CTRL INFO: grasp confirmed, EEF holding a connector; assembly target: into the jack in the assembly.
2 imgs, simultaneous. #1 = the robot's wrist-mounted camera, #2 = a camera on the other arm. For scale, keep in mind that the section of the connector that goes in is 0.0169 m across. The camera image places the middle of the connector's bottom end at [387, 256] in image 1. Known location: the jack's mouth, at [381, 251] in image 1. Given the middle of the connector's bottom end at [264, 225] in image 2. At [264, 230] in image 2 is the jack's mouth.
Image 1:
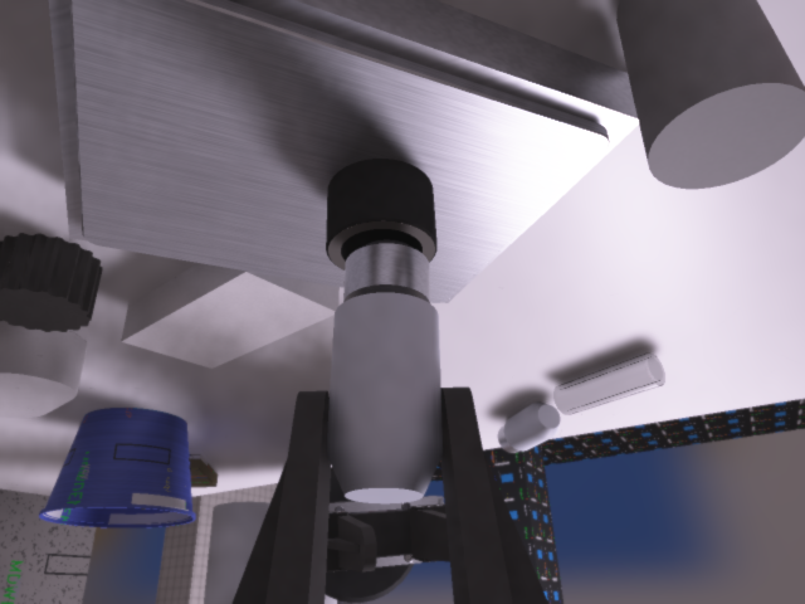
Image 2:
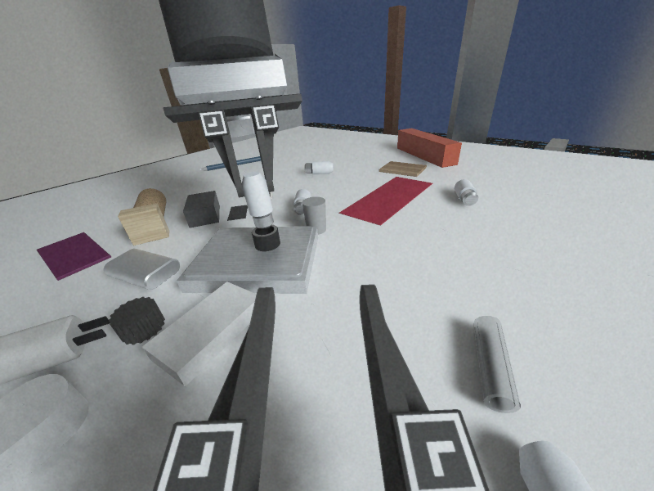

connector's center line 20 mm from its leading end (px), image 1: [386, 346]
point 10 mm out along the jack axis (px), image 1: [382, 294]
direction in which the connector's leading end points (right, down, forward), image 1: [0.00, -0.88, 0.48]
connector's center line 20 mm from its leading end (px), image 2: [259, 205]
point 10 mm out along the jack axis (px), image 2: [262, 220]
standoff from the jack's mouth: 2.8 mm
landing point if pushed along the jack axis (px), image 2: [265, 228]
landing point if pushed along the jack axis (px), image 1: [387, 244]

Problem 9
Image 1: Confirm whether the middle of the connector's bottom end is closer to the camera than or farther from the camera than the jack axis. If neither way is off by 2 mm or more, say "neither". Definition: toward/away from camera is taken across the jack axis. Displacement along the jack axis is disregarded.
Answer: closer

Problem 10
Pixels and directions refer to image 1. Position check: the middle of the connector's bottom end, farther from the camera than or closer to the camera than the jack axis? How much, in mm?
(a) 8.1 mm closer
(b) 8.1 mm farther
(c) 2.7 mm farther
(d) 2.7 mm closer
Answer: d

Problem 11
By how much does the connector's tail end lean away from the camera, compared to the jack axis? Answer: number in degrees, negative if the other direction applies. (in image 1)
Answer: -1

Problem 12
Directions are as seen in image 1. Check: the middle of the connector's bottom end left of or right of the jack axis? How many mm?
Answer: 1.1 mm right

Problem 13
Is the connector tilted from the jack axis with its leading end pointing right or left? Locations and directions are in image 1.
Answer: right

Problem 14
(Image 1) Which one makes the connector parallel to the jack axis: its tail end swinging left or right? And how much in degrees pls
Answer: 2 degrees right

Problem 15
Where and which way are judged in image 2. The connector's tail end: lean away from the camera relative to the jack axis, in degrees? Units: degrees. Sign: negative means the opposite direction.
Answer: 1

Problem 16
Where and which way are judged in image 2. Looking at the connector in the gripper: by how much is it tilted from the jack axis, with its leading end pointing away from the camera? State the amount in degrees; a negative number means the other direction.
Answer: -1
